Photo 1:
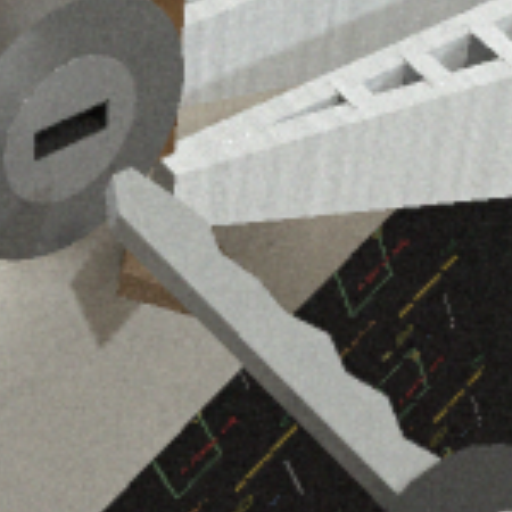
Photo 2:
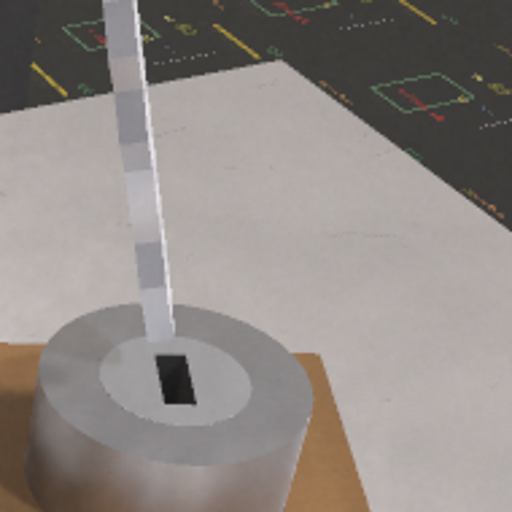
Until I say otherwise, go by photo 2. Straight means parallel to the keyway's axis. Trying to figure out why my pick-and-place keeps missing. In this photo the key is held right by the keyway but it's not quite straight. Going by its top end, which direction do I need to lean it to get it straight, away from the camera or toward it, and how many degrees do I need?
Away from the camera, 5°
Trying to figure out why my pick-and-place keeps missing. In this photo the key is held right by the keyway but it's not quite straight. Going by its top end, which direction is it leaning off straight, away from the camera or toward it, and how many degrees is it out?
Toward the camera, 5°
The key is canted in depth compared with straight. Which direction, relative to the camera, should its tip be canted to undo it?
Toward the camera
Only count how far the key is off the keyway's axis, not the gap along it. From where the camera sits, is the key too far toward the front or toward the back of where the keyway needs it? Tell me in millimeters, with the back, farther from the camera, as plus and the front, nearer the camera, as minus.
-0.8 mm
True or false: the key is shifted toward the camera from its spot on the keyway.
True
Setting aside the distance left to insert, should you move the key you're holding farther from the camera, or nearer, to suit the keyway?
Farther
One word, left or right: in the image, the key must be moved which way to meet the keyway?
right
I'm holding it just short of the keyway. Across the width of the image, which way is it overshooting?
To the left.
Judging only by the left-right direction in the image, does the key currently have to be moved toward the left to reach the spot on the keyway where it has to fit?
No
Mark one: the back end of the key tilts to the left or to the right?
left
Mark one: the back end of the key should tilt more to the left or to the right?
right
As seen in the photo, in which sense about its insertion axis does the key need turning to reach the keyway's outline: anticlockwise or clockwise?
anticlockwise
